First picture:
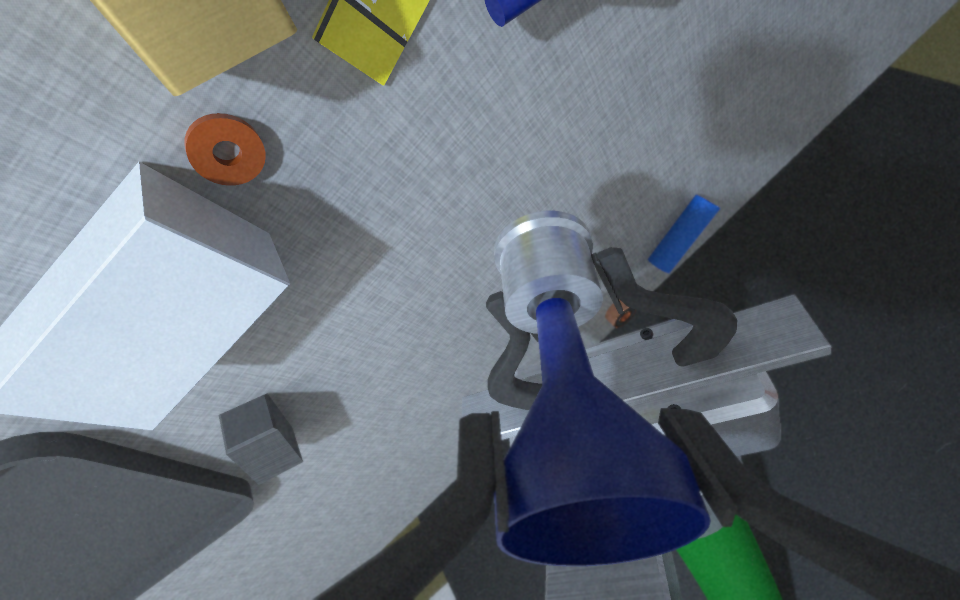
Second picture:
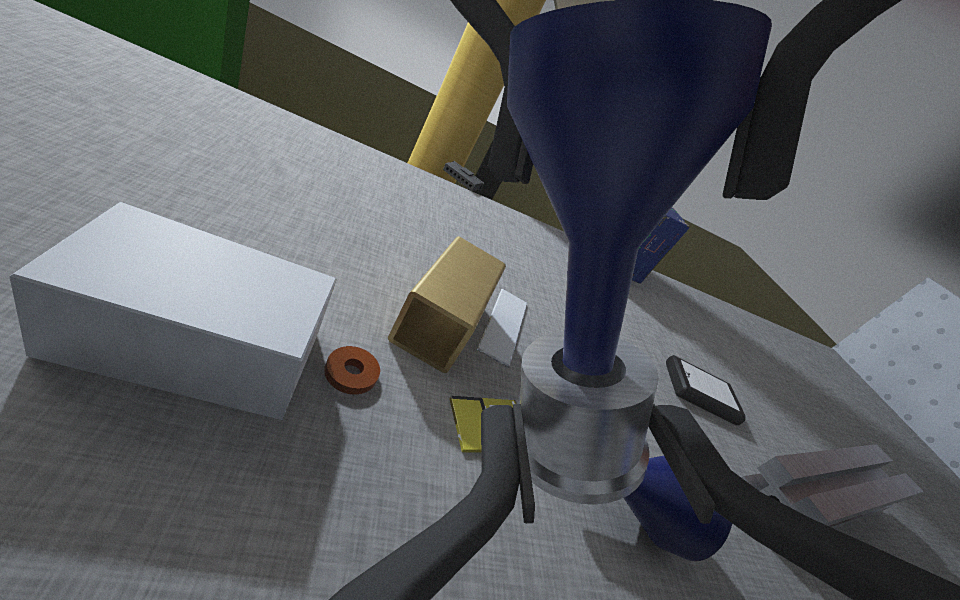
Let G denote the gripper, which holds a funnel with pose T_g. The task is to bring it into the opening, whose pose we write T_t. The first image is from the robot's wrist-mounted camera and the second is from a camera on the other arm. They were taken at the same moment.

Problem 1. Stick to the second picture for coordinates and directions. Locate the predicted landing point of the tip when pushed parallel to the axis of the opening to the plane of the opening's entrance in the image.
[587, 366]
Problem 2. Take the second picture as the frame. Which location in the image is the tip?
[587, 363]
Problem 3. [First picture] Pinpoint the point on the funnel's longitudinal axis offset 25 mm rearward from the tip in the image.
[569, 388]
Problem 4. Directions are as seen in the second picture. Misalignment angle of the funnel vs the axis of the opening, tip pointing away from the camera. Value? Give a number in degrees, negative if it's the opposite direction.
-8
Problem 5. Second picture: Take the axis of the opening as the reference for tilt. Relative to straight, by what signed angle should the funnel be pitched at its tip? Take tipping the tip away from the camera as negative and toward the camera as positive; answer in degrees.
-8°
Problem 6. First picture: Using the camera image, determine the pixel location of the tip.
[553, 310]
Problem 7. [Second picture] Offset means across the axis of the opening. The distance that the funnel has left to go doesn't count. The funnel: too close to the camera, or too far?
Too close
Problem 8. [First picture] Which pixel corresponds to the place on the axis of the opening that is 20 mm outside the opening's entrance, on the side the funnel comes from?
[566, 372]
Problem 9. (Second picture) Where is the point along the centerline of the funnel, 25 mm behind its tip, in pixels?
[603, 237]
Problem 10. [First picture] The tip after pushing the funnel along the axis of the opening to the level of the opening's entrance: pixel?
[553, 308]
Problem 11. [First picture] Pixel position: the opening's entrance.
[553, 306]
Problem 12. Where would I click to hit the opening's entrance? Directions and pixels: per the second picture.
[588, 364]
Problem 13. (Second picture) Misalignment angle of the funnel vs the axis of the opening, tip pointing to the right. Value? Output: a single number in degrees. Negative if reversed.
0
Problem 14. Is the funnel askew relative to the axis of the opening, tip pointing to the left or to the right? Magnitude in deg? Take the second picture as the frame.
0 degrees
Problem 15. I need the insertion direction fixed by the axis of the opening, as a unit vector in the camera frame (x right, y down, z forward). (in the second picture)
[0.01, 0.89, 0.46]
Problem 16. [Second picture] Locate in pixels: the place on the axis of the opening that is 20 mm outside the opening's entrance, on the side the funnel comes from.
[599, 272]
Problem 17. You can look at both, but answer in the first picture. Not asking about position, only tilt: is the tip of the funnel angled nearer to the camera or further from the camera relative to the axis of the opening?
Further
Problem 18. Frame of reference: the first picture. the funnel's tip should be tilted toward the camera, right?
yes
